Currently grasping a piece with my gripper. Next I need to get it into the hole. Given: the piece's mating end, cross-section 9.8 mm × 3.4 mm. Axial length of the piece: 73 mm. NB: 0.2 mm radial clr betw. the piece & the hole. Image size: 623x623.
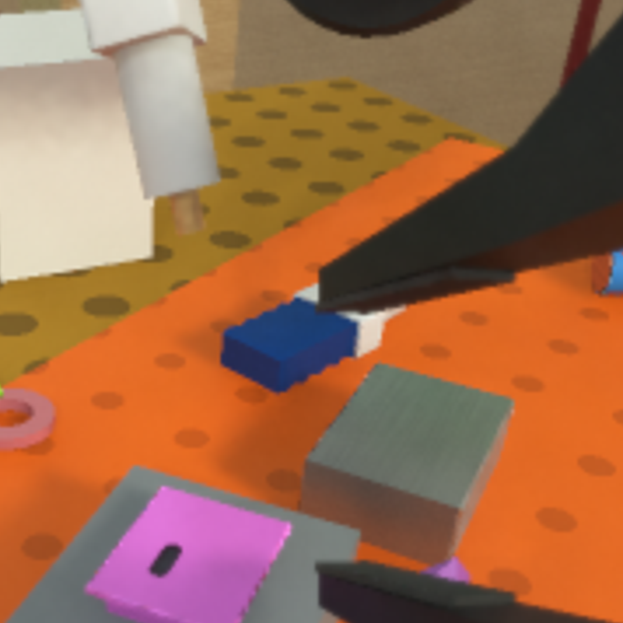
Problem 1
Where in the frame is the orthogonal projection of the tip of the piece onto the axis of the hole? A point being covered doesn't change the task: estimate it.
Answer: (183, 234)

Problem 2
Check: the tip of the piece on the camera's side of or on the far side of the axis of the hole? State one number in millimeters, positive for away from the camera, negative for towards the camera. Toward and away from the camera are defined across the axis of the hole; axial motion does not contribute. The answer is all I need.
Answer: 1.4

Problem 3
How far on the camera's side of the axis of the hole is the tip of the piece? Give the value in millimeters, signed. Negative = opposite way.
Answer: -1.4

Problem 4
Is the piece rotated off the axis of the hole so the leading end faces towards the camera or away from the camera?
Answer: Towards

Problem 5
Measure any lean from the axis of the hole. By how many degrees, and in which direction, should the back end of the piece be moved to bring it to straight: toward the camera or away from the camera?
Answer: 20°, toward the camera

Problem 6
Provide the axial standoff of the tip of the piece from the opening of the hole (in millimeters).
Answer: 65.1

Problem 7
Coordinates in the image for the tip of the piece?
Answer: (191, 231)

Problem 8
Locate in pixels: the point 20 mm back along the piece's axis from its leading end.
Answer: (163, 98)

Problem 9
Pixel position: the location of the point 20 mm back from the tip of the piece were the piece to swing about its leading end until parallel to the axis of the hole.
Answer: (199, 99)

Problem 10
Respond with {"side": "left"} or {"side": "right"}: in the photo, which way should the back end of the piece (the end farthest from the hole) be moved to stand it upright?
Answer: {"side": "right"}

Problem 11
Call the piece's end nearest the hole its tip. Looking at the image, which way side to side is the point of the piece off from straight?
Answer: Right

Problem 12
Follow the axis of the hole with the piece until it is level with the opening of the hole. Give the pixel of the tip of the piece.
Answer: (172, 555)

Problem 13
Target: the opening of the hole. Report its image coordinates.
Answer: (165, 559)
